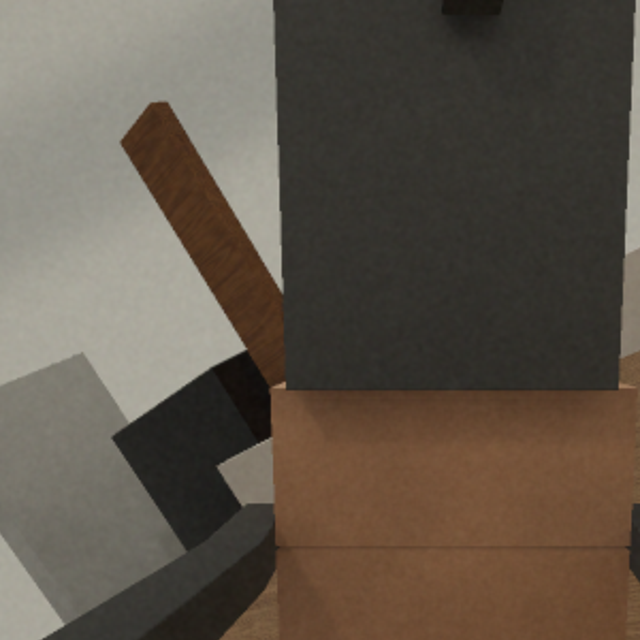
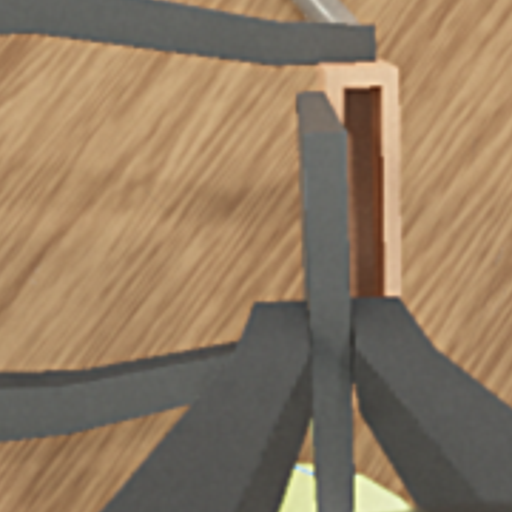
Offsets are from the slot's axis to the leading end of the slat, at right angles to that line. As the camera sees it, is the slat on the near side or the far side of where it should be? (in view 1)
the near side
